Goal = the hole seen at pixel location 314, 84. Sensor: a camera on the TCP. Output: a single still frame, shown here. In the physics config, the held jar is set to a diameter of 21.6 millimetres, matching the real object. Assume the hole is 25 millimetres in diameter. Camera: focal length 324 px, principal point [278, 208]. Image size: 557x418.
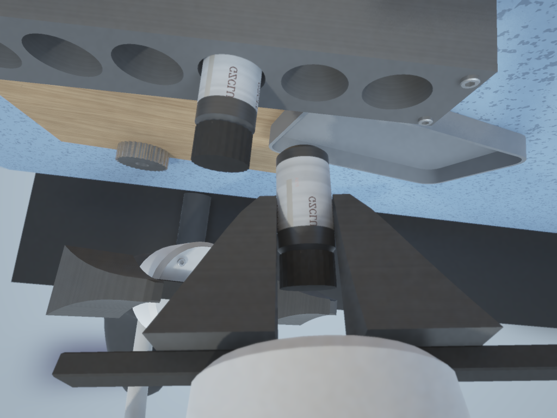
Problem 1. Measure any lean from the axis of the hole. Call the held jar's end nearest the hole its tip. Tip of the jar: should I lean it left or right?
Right.
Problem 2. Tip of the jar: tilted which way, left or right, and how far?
7° to the left
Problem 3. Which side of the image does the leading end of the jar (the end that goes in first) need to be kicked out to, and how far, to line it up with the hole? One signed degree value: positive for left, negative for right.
-7°
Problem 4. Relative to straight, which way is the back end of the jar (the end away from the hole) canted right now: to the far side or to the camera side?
Camera side
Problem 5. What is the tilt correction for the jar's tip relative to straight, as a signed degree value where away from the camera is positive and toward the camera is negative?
-10°
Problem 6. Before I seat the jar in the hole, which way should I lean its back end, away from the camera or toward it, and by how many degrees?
Away from the camera, by 10 degrees.
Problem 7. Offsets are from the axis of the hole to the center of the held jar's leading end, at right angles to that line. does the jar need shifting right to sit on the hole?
yes
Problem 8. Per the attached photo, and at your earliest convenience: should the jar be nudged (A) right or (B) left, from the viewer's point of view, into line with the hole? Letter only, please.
A
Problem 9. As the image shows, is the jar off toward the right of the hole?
No
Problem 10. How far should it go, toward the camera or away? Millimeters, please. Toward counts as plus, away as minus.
+17 mm
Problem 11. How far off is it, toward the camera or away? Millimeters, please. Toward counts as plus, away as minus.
-17 mm
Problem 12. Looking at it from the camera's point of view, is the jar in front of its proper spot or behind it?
behind
